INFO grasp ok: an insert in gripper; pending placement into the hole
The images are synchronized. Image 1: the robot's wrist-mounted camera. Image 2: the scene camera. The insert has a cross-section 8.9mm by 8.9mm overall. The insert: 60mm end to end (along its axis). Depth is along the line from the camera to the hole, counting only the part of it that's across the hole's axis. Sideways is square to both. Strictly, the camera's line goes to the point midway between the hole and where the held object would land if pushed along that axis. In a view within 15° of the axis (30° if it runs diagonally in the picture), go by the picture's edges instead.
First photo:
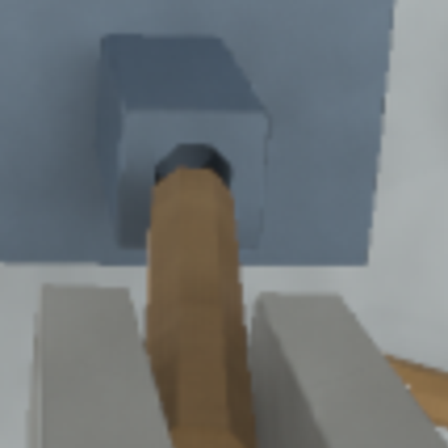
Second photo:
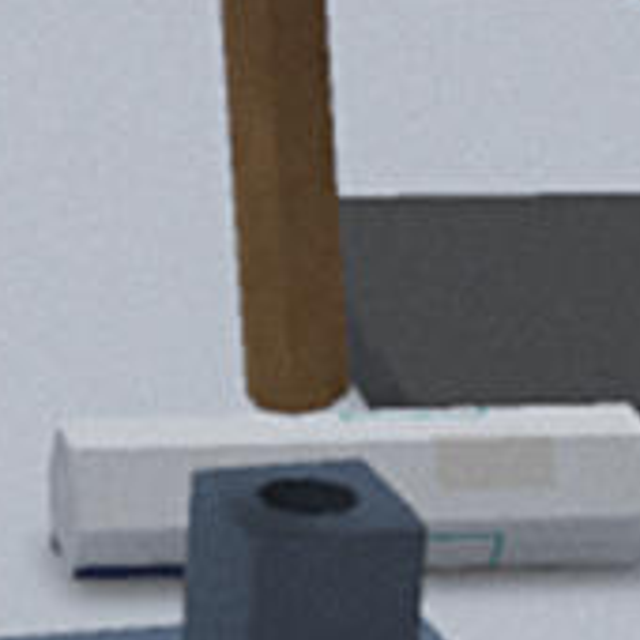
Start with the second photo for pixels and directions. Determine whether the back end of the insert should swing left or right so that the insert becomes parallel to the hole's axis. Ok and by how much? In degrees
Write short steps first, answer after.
Tip at (297, 398)
30 mm back along its center line: (279, 92)
If it were straight, that would be at (317, 88)
The difference has a component of 38.3 px left
At about 11.12 px/mm, that's 38.3 / 11.12 = 3.4 mm
Its back end leans asin(3.4 / 30) = 7° that way, so its tip points right
=> right, 7°
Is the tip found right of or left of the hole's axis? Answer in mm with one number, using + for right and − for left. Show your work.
Tip at (297, 398), hole at (308, 496)
Gap along the axis ≈ 9.5 mm
Pushed straight in, it lands at (291, 494)
Its miss has a component of 17.2 px left
Scale that way ≈ 10.82 px/mm
Offset = 17.2 / 10.82 = 1.6 mm
=> -1.6
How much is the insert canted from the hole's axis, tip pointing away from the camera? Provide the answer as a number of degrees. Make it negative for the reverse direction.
2
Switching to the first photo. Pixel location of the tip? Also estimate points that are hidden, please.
(191, 205)
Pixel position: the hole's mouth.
(192, 181)
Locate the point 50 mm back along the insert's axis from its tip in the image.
(195, 419)
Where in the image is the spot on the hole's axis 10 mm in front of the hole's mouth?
(204, 211)
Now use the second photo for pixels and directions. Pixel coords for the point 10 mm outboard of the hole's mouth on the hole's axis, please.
(315, 395)
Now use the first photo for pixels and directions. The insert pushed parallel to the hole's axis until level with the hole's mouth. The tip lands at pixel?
(181, 176)
